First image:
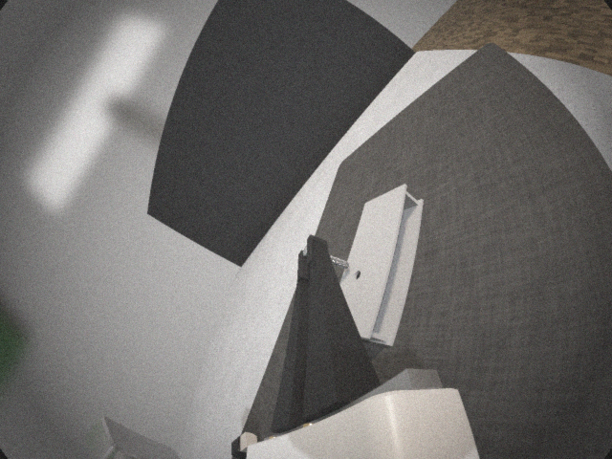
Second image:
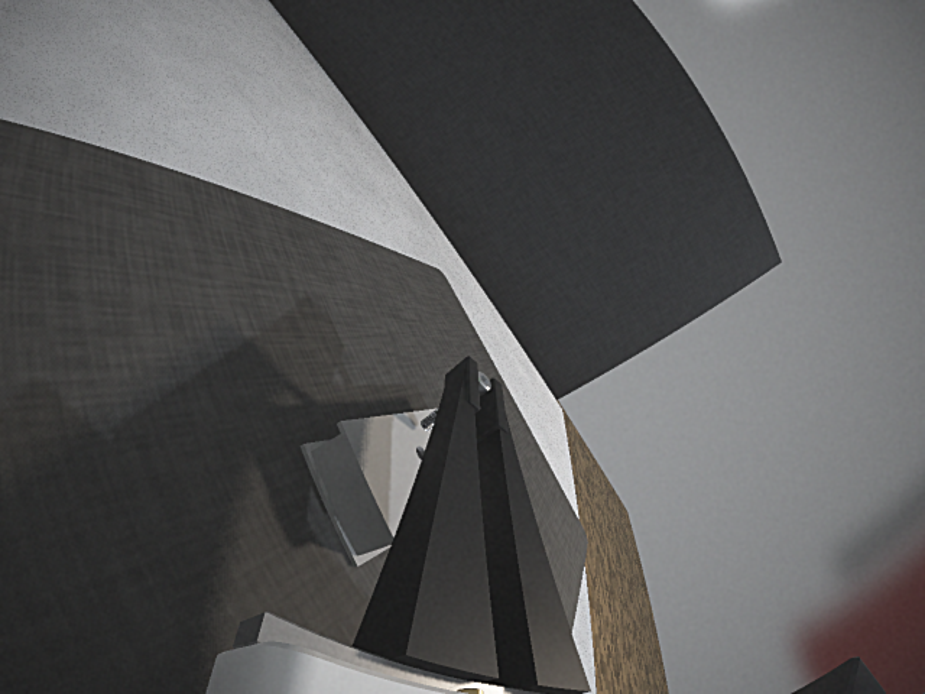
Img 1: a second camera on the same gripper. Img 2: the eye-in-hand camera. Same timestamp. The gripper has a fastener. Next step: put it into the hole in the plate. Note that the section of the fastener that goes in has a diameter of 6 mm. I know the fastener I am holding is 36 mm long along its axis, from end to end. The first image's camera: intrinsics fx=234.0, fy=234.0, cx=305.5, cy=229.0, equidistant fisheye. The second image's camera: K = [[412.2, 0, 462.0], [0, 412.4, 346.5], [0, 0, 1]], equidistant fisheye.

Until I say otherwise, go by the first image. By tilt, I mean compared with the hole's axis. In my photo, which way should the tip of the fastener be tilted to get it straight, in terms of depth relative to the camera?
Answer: Away from the camera
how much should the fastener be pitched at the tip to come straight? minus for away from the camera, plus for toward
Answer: -5°
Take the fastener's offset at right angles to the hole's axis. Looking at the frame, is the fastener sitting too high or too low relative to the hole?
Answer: Too high
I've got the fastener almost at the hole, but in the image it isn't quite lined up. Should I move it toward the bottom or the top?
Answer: bottom
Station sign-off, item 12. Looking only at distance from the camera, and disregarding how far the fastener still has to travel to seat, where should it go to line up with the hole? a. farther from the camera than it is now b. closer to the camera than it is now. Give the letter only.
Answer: b
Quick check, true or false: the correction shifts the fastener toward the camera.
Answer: True
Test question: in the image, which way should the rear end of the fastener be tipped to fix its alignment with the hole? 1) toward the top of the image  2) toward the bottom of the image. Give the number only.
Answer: 1
